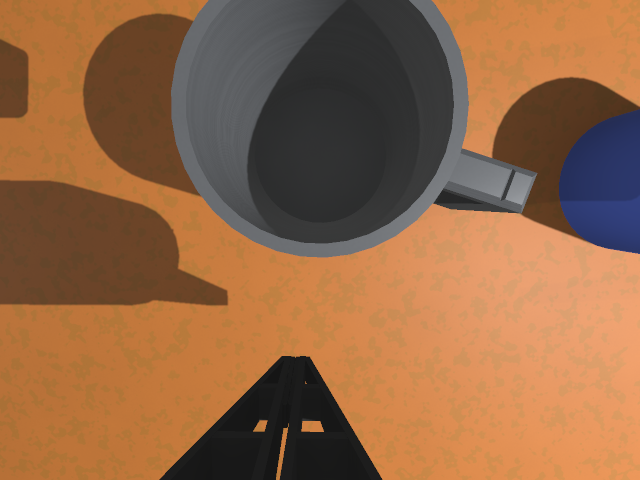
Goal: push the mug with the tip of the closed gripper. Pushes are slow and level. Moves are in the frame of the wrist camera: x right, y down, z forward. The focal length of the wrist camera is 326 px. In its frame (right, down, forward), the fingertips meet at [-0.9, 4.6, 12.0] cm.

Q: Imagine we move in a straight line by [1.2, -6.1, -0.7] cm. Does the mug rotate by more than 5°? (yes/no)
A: no
